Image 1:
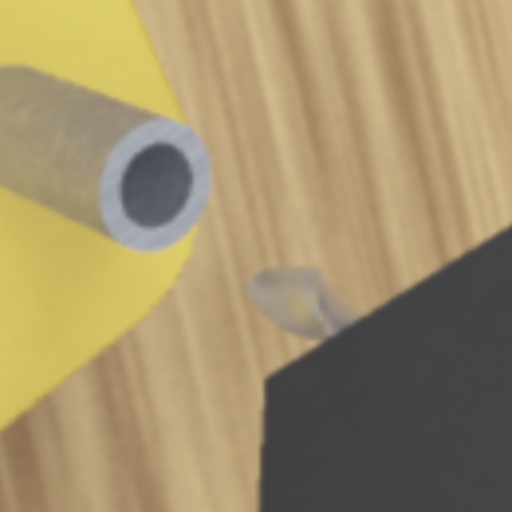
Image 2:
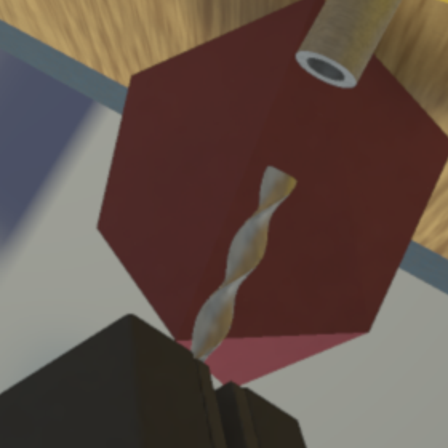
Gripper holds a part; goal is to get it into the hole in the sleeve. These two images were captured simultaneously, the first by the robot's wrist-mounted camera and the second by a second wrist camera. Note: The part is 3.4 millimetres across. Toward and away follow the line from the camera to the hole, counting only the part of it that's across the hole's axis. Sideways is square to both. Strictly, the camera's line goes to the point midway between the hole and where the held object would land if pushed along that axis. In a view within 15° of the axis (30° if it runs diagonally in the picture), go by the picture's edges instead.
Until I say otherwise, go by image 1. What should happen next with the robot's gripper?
Tilt the part's back end 3 deg toward the top of the picture and 2 deg further from the camera, pivoting on its leading end. Move the part 2 mm toward the top of the picture. Then slide it straight in.
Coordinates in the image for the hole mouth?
(156, 185)
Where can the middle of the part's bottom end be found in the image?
(274, 282)
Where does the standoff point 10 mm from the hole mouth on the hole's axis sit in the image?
(251, 225)
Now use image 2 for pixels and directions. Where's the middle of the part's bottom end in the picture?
(282, 173)
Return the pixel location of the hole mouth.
(325, 69)
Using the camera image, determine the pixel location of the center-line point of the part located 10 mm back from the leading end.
(244, 256)
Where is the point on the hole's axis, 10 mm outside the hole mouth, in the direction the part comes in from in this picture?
(285, 142)
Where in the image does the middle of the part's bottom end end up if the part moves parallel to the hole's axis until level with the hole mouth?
(339, 70)
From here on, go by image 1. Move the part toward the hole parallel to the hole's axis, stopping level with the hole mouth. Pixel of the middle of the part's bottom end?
(140, 221)
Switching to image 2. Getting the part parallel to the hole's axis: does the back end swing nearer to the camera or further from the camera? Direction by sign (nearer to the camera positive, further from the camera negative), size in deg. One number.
-1
